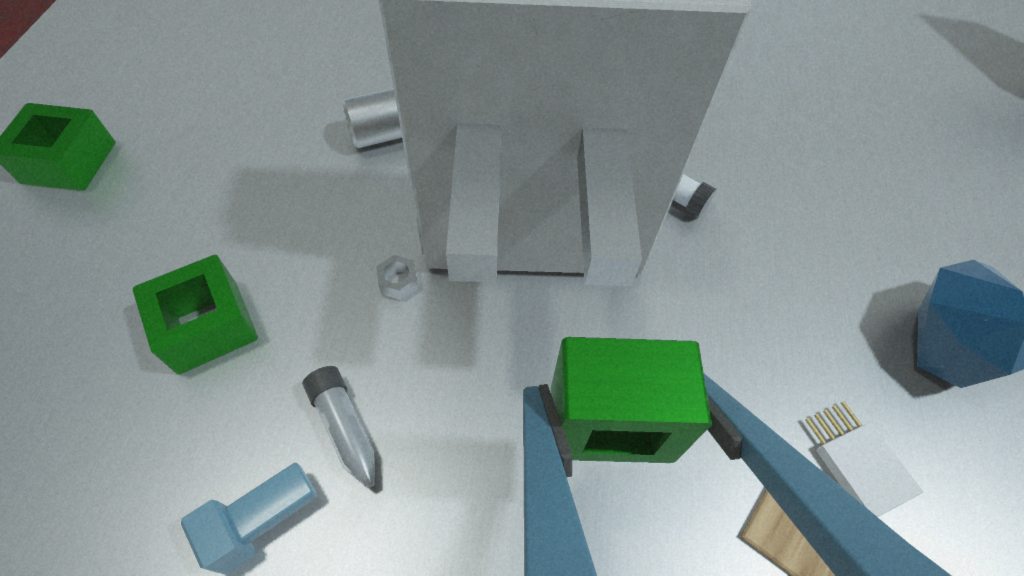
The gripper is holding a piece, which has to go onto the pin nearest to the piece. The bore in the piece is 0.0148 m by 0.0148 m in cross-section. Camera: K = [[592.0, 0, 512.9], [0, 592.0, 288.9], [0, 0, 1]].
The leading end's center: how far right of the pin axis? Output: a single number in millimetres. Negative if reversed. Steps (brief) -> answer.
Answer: Leading end at (618, 366), pin at (612, 272)
Gap along the axis ≈ 22.4 mm
Pushed straight on, it lands at (610, 275)
Its miss has a component of 1.9 px left
Scale that way ≈ 4.46 px/mm
Offset = 1.9 / 4.46 = 0.4 mm
So: -0.4
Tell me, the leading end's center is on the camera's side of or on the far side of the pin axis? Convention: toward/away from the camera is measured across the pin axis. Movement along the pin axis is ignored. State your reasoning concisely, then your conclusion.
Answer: Leading end at (618, 366), pin at (612, 272)
Gap along the axis ≈ 22.4 mm
Pushed straight on, it lands at (610, 275)
Its miss has a component of 3.1 px away from the camera
Scale that way ≈ 2.36 px/mm
Offset = 3.1 / 2.36 = 1.3 mm
So: Far side
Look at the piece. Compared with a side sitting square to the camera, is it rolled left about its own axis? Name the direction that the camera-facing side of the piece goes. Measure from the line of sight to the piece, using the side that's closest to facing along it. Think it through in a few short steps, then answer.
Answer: Across its leading end, its midline runs from (555, 364) to (681, 368)
Square to the camera, that would run from (555, 369) to (683, 362)
So it's rolled about 12° right
So: No
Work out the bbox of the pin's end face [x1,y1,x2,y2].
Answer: [584, 258, 642, 286]
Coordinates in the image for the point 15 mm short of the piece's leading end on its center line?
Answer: (624, 437)
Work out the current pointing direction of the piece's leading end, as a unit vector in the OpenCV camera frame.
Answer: [0.02, -0.85, 0.52]
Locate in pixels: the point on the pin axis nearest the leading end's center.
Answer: (620, 363)
